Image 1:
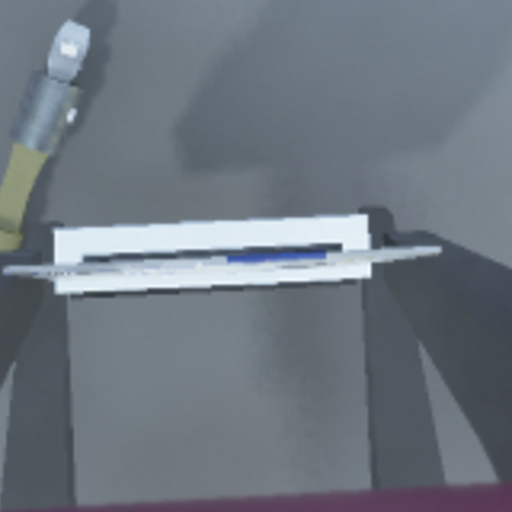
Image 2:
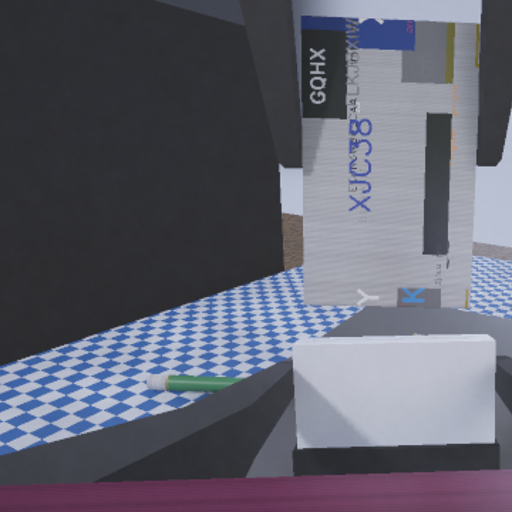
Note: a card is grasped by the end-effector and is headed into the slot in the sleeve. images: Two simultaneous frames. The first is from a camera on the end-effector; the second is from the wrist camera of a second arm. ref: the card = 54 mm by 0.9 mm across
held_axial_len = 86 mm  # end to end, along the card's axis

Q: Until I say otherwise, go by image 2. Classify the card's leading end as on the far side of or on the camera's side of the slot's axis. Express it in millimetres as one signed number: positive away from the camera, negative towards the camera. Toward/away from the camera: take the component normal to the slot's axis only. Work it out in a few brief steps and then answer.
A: Leading end at [387, 306], slot at [394, 338]
Gap along the axis ≈ 11.2 mm
Pushed straight in, it lands at [388, 340]
Its miss has a component of 1.9 px towards the camera
Scale that way ≈ 0.45 px/mm
Offset = 1.9 / 0.45 = 4.2 mm
=> -4.2
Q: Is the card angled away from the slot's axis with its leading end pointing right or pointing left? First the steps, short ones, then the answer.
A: Leading end at [387, 306]
50 mm back along its center line: [390, 146]
If it were straight, that would be at [383, 146]
The difference has a component of 6.5 px right
At about 3.22 px/mm, that's 6.5 / 3.22 = 2.0 mm
Its tail end leans asin(2.0 / 50) = 2° that way, so its leading end points left
=> left
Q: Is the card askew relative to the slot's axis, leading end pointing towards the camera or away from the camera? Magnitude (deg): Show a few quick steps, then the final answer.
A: Leading end at [387, 306]
50 mm back along its center line: [390, 146]
If it were straight, that would be at [383, 146]
The difference has a component of 0.1 px towards the camera
At about 0.77 px/mm, that's 0.1 / 0.77 = 0.1 mm
Its tail end leans asin(0.1 / 50) = 0° that way
=> 0 degrees
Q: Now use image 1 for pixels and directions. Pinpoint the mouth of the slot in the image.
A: [212, 252]
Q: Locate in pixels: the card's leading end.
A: [203, 272]
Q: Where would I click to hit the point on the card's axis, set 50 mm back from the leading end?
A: [213, 266]
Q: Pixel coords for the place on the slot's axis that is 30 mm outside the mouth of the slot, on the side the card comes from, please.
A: [212, 246]
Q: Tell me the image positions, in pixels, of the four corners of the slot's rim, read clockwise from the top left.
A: [84, 254], [339, 242], [340, 250], [84, 263]
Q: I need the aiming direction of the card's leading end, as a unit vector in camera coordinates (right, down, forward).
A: [-0.08, 0.06, 1.00]
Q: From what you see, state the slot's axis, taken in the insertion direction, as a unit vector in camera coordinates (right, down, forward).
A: [-0.04, 0.06, 1.00]
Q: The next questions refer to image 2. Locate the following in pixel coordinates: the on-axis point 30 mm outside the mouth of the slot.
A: [392, 248]
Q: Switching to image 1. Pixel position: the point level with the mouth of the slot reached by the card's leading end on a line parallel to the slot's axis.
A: [204, 273]
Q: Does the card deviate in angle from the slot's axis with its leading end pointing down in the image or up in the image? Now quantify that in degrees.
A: 0 degrees
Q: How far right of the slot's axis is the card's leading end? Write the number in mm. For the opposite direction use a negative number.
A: -1.8
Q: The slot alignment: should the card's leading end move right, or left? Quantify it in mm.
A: right, 1.8 mm
